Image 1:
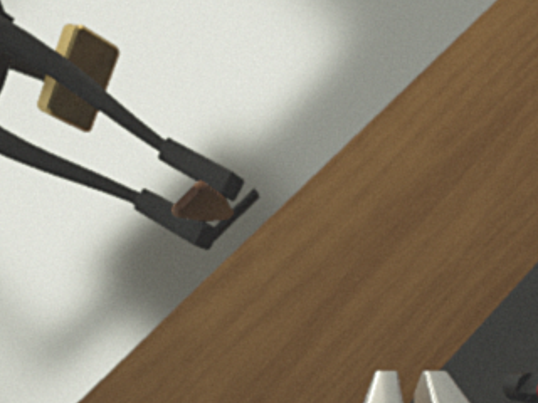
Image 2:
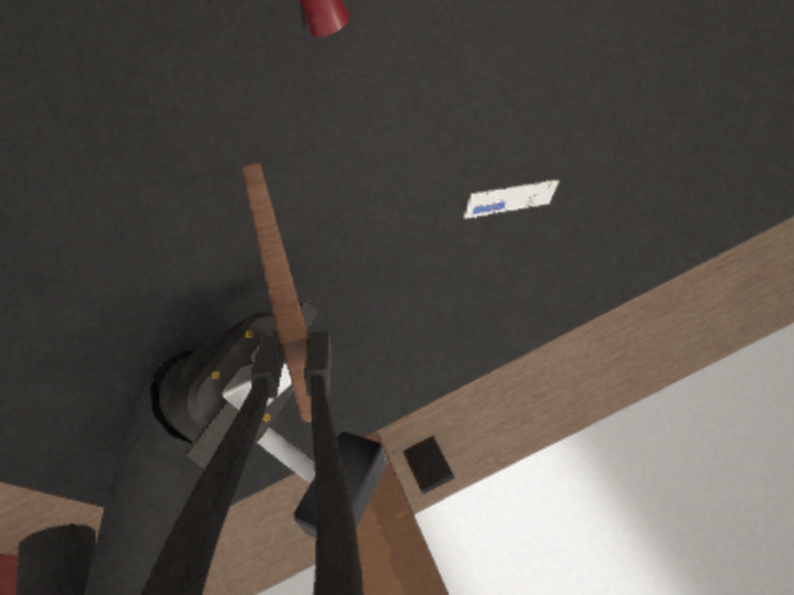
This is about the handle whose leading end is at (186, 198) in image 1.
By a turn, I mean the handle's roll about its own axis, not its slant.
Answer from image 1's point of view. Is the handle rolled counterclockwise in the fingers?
no

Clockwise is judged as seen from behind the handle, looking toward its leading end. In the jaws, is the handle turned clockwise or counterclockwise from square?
counterclockwise

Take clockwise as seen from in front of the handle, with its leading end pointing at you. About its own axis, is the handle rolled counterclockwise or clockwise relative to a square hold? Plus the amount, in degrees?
18 degrees clockwise
